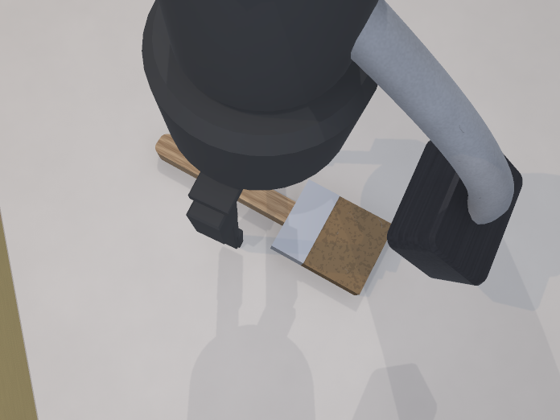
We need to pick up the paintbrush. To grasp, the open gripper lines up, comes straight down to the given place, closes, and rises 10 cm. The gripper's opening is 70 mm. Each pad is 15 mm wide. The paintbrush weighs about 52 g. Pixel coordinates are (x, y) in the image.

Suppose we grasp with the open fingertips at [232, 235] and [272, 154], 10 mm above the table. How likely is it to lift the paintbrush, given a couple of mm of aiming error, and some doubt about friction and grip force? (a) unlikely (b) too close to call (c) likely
b
